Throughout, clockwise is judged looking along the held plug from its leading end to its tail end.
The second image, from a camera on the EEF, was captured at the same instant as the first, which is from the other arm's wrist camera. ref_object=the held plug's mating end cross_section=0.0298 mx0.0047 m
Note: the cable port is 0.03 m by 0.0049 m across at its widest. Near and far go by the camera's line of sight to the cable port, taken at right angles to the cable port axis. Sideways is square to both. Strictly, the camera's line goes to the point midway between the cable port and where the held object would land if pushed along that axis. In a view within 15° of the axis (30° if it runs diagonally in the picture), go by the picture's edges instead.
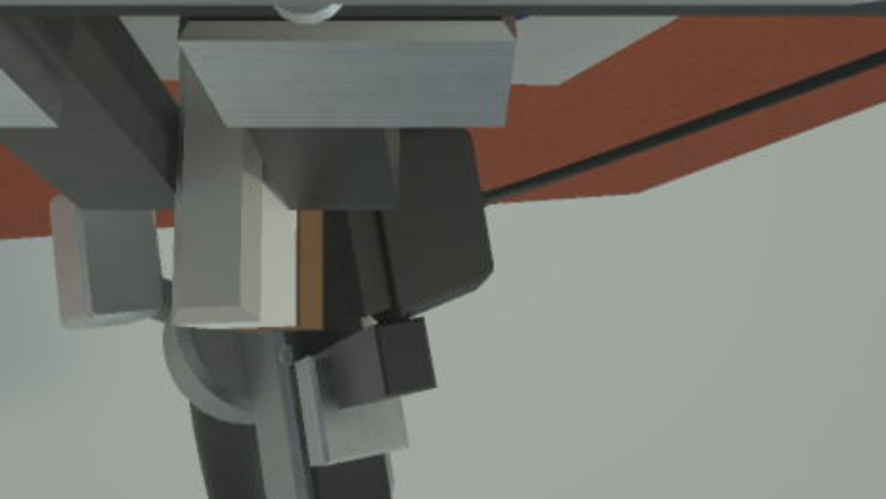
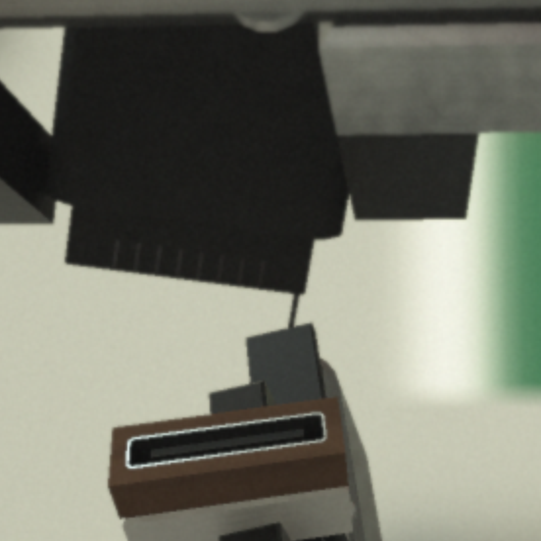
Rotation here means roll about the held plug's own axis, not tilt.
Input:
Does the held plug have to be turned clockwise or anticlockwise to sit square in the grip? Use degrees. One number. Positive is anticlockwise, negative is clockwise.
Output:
10

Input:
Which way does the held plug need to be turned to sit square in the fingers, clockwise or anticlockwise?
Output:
anticlockwise
